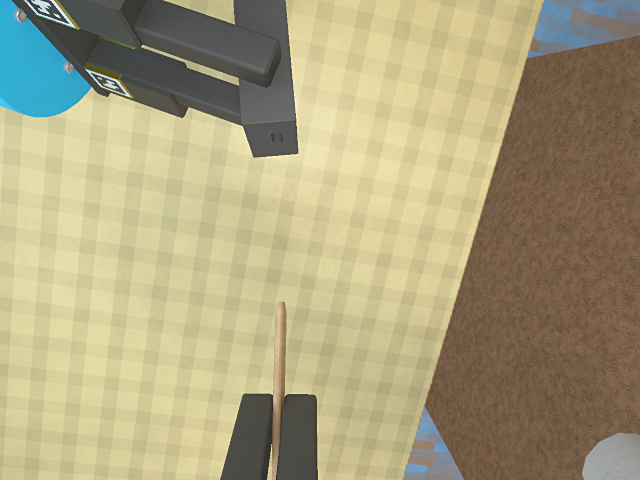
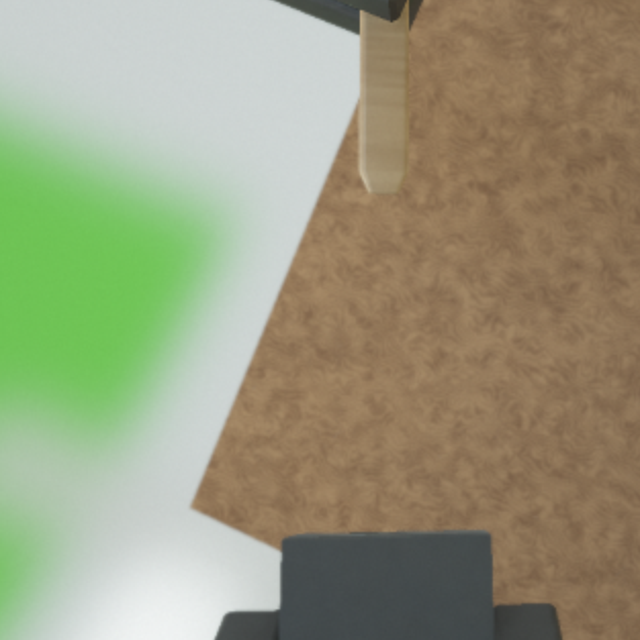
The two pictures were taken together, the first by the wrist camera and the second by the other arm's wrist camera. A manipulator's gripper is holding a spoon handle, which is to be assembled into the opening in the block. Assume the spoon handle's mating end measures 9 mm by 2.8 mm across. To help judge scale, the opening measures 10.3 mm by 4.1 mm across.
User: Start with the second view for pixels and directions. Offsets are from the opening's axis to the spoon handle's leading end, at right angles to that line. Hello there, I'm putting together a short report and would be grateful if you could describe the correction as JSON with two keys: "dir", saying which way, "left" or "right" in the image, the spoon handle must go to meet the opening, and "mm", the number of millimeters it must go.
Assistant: {"dir": "left", "mm": 1.0}
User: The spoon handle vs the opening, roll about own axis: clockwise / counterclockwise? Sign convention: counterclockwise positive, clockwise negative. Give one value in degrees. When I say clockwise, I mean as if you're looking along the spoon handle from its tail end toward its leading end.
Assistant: 7
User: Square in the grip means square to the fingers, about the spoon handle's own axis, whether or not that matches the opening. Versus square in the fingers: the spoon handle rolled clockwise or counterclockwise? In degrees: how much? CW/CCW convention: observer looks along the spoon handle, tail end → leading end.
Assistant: Counterclockwise, 7°
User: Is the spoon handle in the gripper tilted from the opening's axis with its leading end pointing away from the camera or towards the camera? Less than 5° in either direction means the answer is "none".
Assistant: Away
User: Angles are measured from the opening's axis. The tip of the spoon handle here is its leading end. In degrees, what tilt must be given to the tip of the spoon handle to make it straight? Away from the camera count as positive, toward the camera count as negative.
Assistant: -6°
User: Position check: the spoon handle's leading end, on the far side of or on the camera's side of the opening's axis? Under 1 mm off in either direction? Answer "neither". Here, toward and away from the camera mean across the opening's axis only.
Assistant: Camera's side
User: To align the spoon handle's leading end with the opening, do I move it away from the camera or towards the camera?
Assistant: Away
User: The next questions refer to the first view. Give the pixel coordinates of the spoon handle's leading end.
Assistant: [281, 301]
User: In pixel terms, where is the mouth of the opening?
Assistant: [277, 137]
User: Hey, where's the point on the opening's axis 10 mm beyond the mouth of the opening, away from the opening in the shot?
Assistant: [279, 163]
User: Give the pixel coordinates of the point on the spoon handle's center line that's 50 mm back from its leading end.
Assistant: [277, 454]
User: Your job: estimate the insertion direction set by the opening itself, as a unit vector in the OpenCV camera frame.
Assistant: [-0.09, -0.98, 0.18]
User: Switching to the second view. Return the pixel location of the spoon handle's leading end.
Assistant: [383, 193]
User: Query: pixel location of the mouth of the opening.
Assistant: [377, 533]
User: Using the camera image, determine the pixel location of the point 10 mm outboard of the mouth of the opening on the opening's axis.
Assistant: [377, 473]
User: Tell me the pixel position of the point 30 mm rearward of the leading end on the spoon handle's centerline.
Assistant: [384, 34]
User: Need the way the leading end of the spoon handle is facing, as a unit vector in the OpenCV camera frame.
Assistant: [0.01, 0.99, -0.11]
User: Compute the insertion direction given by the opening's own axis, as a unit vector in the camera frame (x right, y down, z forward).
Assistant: [0.02, 0.98, -0.22]
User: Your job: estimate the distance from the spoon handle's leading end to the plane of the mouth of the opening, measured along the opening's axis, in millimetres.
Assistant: 59.9 mm
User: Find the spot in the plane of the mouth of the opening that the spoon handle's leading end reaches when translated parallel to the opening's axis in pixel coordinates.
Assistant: [382, 533]
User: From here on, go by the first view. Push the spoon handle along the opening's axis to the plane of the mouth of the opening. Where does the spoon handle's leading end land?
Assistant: [268, 139]
